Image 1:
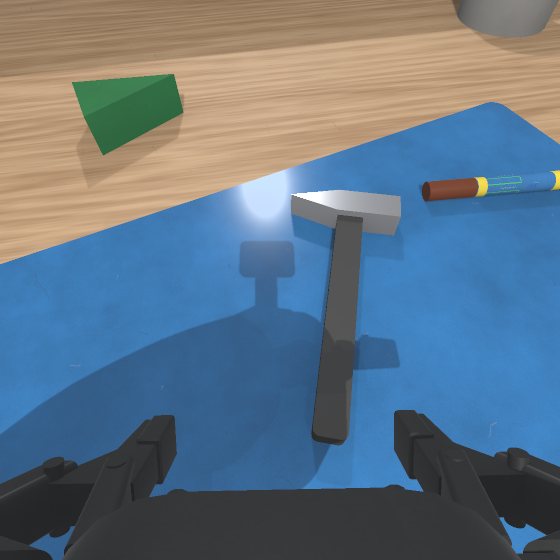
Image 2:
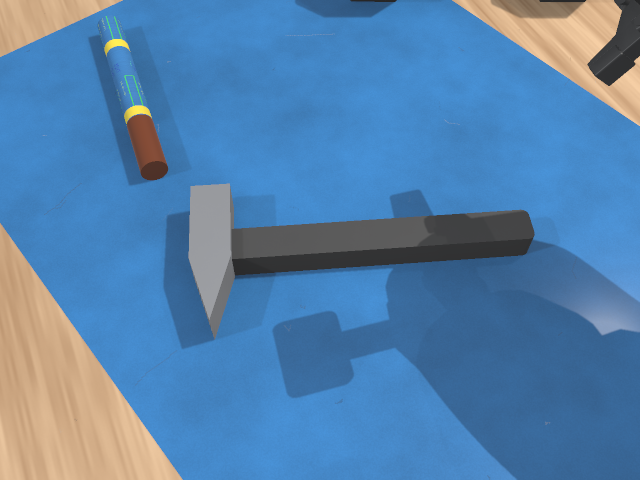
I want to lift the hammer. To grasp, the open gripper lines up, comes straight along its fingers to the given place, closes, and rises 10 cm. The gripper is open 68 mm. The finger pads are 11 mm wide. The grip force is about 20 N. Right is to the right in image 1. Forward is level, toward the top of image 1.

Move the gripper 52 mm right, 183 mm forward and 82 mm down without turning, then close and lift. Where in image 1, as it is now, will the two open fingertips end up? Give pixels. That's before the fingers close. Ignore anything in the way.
(306, 202) and (395, 200)

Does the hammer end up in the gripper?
No.

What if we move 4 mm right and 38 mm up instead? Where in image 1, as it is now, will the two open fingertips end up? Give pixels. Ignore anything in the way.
(151, 400) and (451, 394)

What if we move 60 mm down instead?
(209, 462) and (361, 459)

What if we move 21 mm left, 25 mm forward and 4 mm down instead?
(131, 362) and (319, 358)

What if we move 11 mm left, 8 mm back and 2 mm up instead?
(134, 462) and (364, 457)
